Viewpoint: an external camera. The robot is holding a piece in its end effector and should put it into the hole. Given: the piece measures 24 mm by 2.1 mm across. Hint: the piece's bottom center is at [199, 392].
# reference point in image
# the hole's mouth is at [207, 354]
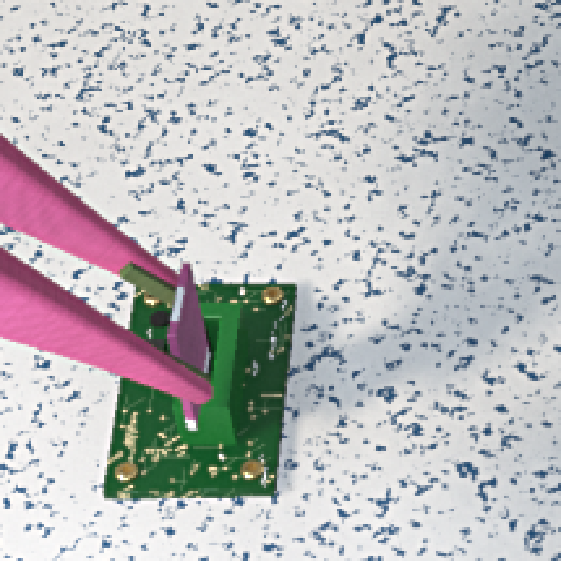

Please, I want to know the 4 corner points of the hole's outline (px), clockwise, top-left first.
[205, 317], [219, 316], [209, 392], [194, 392]
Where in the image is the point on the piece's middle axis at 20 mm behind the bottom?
[186, 334]
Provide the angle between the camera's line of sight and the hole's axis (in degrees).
45 deg
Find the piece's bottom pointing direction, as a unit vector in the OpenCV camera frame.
[-0.03, 0.62, 0.79]
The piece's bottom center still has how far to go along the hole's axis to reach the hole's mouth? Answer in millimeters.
4 mm
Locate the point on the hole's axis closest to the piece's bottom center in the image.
[204, 341]
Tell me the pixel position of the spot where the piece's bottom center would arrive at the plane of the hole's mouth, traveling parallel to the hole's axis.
[201, 404]
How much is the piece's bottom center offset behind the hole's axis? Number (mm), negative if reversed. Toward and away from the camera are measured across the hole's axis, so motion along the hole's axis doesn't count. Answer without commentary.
-16
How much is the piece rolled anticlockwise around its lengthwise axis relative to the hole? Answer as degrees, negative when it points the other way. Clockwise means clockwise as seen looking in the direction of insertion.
-2
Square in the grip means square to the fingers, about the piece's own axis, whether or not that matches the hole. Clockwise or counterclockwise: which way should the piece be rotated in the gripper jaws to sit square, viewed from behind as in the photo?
Counterclockwise
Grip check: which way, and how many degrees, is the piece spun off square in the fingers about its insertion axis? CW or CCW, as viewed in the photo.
CW 15°
